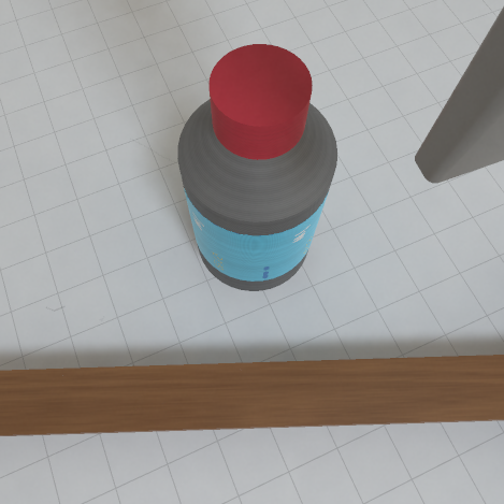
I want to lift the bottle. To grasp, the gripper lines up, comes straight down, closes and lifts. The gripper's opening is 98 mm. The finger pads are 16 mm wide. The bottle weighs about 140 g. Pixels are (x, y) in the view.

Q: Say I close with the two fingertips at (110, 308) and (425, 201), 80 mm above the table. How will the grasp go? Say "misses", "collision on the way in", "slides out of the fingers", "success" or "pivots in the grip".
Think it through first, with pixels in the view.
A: Way in: clear.
Between the pads: nothing. They close 8 mm to the side of it.
Answer: misses
